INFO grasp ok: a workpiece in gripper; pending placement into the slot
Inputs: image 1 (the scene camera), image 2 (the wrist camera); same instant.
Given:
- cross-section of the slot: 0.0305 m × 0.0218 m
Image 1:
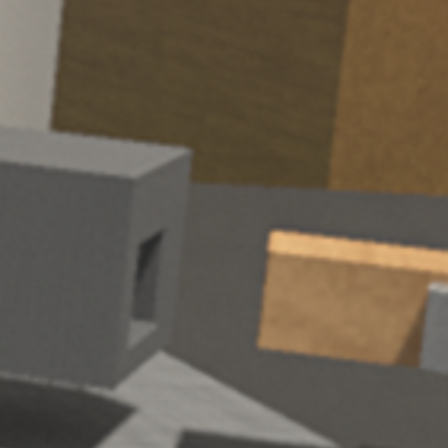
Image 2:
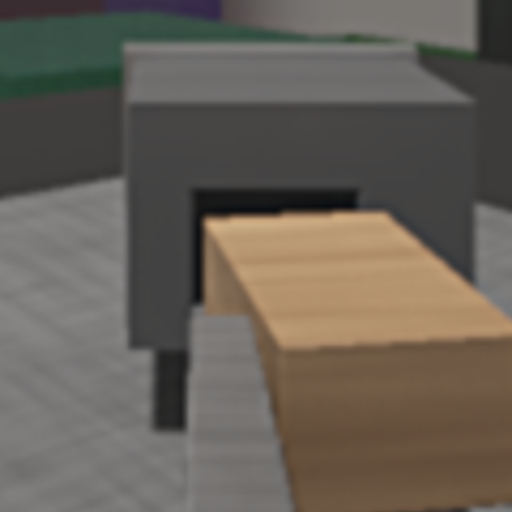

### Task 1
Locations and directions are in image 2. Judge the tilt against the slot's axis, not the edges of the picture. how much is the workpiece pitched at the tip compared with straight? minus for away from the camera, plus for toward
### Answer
+3°

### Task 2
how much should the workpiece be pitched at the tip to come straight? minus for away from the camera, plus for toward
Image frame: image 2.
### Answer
-3°

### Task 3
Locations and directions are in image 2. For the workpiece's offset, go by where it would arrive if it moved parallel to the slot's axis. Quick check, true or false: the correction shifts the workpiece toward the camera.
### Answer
False

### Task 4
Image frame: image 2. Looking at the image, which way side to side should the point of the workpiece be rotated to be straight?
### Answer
Right

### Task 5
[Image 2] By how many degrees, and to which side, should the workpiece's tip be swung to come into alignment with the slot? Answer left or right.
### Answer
7 degrees, right

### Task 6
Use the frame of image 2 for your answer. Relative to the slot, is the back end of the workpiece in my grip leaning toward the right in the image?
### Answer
Yes
